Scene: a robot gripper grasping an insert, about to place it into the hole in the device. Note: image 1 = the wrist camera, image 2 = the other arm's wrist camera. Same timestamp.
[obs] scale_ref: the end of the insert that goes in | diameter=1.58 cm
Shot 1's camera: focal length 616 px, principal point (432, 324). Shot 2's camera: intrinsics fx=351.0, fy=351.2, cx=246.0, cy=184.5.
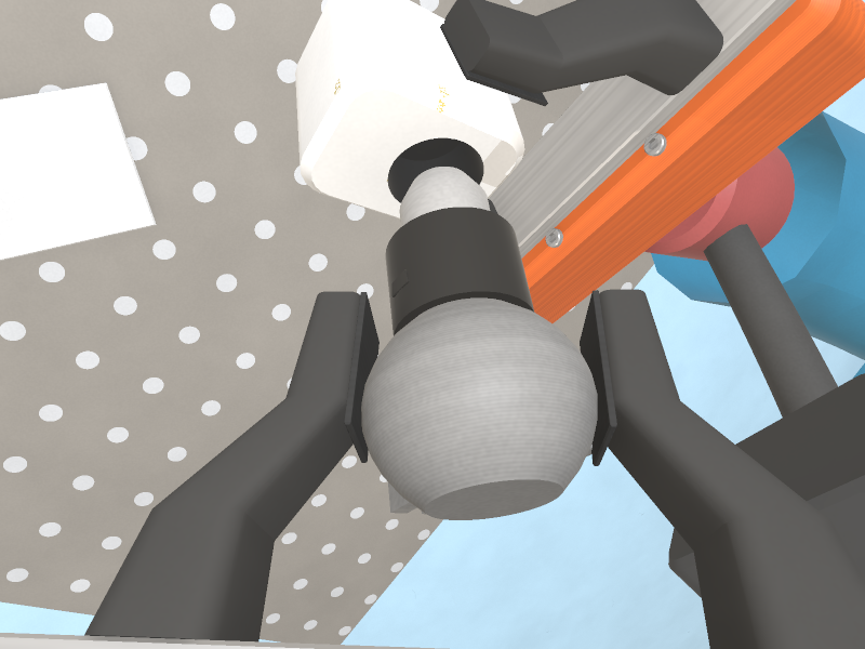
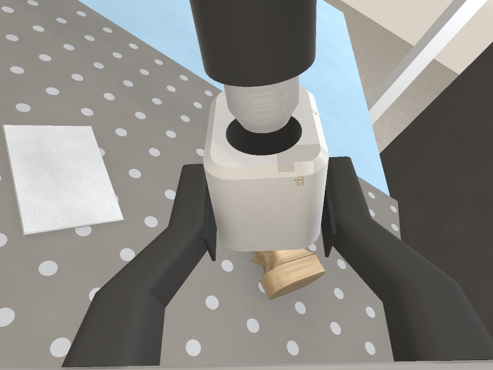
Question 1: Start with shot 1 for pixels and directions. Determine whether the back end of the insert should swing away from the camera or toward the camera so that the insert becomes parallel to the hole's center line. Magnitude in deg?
Toward, 2 deg

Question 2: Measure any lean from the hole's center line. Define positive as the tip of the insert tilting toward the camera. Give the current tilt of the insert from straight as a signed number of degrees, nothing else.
2

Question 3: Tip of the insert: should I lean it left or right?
Left.

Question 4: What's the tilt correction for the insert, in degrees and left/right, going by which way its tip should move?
2° left
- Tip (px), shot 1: (440, 188)
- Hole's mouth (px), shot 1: (436, 176)
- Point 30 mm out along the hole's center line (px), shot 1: (464, 309)
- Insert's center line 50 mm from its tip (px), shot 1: (485, 452)
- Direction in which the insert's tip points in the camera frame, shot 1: [-0.12, -0.85, 0.51]
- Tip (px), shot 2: (264, 118)
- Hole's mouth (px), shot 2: (263, 130)
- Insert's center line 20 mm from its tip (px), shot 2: (256, 30)
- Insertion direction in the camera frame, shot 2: [0.07, 0.71, 0.70]
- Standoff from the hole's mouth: 3.4 mm
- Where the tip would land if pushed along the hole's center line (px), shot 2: (265, 130)
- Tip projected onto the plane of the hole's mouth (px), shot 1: (437, 175)
